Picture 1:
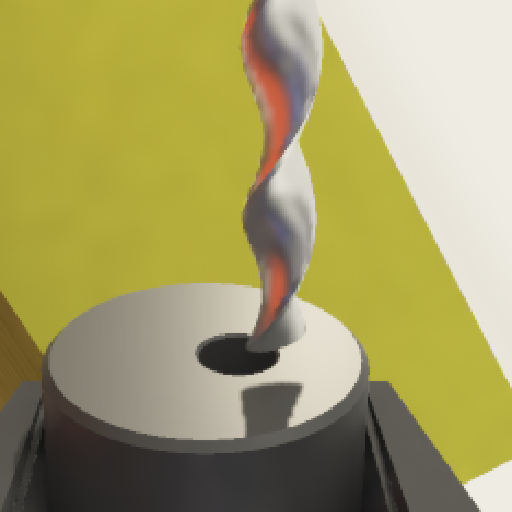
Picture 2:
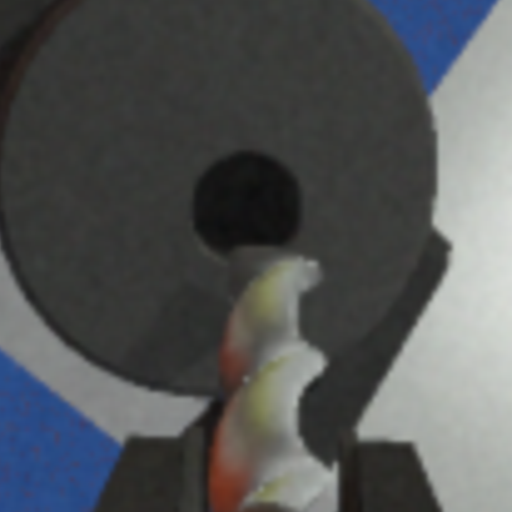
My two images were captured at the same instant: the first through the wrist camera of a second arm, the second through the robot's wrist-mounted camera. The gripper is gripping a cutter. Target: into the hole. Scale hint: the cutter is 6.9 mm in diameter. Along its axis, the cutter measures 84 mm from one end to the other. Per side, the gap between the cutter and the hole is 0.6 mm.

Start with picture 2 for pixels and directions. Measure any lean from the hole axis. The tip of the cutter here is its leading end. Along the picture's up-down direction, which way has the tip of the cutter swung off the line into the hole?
Upward
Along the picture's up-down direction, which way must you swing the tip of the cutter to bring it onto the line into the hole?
Downward
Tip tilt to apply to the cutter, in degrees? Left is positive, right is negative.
+9°
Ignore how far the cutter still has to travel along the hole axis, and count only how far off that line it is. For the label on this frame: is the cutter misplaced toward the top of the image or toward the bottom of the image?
Bottom
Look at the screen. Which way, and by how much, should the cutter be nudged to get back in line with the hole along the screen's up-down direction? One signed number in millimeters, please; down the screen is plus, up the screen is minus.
-4 mm
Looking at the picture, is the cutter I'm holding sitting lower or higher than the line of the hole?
lower
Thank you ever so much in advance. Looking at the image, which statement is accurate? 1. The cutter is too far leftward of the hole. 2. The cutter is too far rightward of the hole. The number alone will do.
2
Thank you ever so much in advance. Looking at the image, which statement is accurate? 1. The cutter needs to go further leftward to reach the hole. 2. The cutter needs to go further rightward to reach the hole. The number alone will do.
1
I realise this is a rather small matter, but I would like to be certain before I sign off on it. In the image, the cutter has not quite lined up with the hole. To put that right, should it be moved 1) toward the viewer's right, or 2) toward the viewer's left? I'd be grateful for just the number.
2
